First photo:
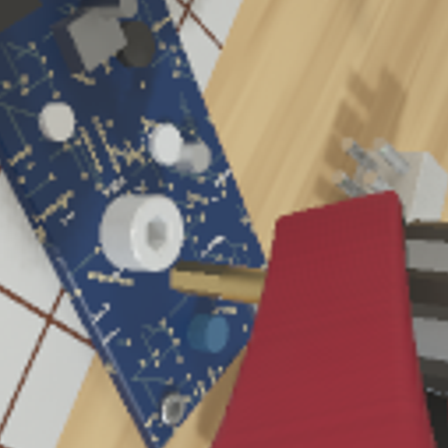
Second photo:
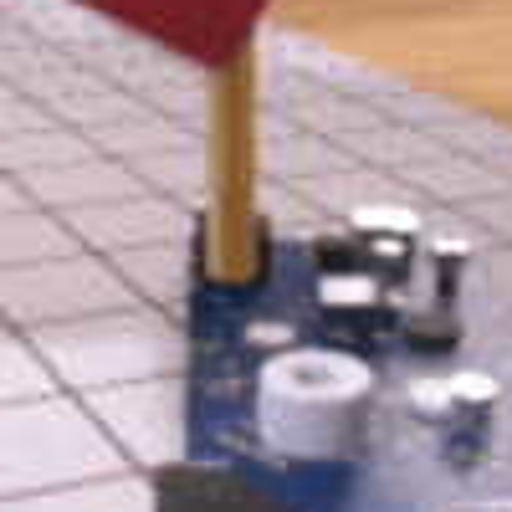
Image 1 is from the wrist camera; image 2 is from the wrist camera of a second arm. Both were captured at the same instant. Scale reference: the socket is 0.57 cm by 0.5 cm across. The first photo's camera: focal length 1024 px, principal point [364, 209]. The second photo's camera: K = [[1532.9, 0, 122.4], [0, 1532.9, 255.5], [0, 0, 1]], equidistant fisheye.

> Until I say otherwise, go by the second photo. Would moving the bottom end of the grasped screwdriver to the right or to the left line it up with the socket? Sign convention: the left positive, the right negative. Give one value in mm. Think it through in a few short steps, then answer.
Leading end at [232, 275], socket at [317, 374]
Gap along the axis ≈ 11.0 mm
Pushed straight in, it lands at [228, 372]
Its miss has a component of 89.6 px to the left
Scale that way ≈ 9.52 px/mm
Offset = 89.6 / 9.52 = 9.4 mm
=> -9.4
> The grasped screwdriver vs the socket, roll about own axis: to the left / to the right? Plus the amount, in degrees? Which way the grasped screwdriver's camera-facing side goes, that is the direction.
Unclear from this view: somewhere between 17° left and 13° right. A closer look or another angle would help.
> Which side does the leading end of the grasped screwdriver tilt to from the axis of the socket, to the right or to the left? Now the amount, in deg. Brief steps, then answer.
Leading end at [232, 275]
10 mm back along its center line: [232, 182]
If it were straight, that would be at [236, 182]
The difference has a component of 4.7 px to the left
At about 10.02 px/mm, that's 4.7 / 10.02 = 0.5 mm
Its rear end leans asin(0.5 / 10) = 3° that way, so its leading end points to the right
=> right, 3°
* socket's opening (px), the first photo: [159, 233]
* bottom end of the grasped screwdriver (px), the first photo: [179, 276]
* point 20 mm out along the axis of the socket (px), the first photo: [260, 239]
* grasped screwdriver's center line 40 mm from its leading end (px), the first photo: [412, 306]
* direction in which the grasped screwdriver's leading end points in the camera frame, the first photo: [-0.83, -0.06, 0.55]
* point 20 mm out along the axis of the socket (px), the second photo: [330, 193]
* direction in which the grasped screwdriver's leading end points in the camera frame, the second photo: [0.03, 0.93, 0.36]
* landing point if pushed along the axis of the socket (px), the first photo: [124, 271]
